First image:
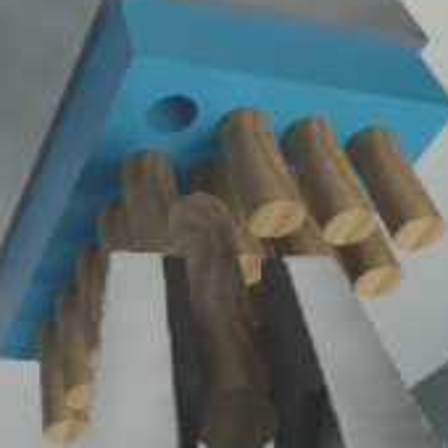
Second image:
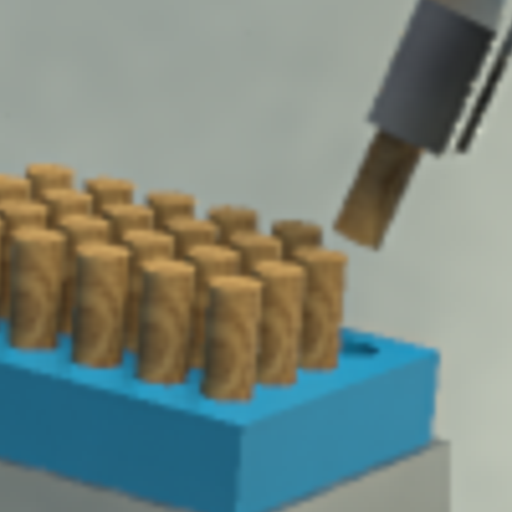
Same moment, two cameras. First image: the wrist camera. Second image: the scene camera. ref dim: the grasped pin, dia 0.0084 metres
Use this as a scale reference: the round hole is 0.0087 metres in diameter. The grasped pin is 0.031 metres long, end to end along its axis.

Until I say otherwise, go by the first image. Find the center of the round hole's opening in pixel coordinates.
(171, 114)
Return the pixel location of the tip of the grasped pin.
(198, 219)
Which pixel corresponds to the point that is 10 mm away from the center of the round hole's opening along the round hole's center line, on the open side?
(186, 166)
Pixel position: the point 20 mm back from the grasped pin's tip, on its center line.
(219, 334)
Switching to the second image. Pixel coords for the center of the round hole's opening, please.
(352, 348)
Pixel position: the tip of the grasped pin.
(355, 238)
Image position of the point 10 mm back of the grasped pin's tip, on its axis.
(382, 180)
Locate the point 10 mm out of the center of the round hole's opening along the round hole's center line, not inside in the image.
(357, 288)
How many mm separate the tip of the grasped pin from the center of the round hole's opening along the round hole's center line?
18.0 mm
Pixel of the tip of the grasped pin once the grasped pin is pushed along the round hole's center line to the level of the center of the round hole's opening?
(346, 347)
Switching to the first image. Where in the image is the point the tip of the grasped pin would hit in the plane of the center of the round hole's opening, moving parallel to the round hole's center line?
(171, 119)
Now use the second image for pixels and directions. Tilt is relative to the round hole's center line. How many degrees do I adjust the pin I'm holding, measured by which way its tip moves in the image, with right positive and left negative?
20°
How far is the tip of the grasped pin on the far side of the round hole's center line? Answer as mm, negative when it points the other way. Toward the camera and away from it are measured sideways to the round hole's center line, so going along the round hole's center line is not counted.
0.2
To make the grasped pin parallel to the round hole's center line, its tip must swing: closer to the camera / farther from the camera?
Farther
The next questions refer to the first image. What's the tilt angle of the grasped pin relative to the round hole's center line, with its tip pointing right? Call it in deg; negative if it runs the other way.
3
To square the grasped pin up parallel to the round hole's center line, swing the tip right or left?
Left
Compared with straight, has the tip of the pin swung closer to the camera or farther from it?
farther
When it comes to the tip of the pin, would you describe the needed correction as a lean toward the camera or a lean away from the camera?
Toward
